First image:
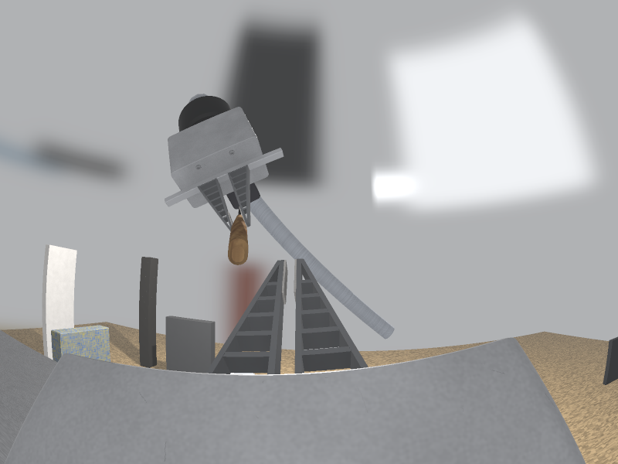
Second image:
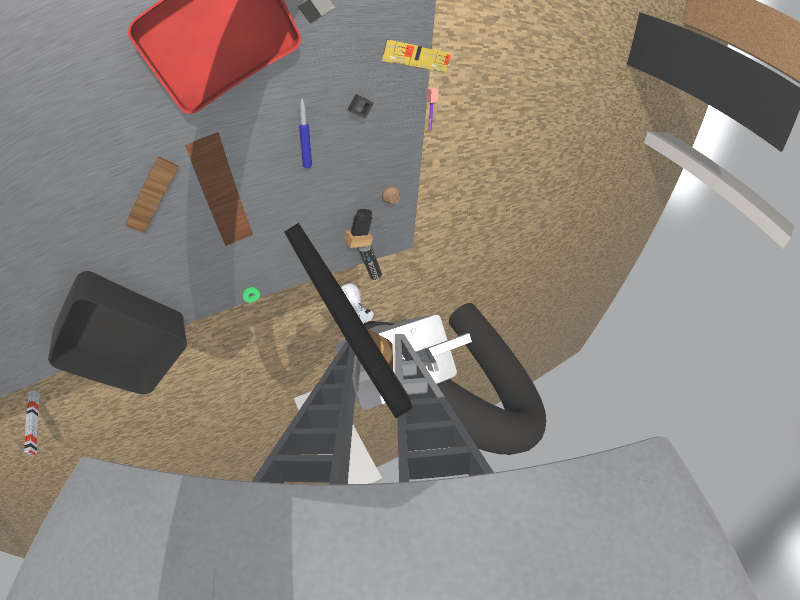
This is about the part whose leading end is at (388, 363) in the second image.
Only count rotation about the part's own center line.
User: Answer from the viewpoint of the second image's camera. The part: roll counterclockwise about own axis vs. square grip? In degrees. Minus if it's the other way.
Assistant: 28.1

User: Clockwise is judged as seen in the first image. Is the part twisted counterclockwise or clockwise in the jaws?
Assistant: Clockwise

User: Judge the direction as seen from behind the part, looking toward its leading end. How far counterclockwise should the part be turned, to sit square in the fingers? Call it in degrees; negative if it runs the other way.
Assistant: -28.1
